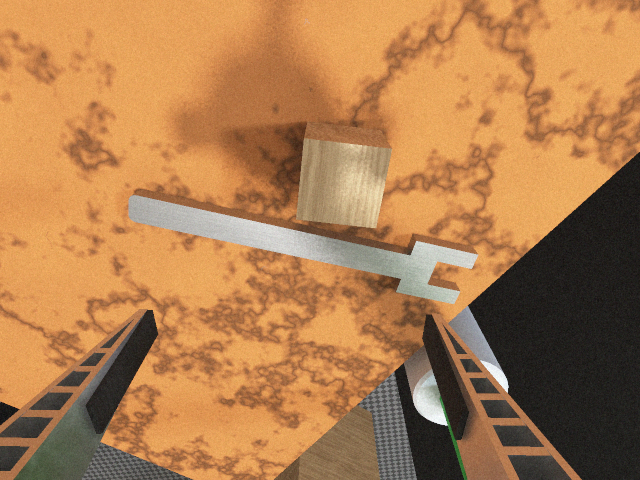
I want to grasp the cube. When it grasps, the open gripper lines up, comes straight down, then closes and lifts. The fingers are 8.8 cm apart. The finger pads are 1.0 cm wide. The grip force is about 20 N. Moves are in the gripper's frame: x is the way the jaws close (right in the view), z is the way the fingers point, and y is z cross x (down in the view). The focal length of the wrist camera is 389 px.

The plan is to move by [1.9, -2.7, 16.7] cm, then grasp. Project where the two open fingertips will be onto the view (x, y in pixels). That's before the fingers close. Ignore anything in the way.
[270, 131] and [400, 133]

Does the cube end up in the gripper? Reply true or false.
true
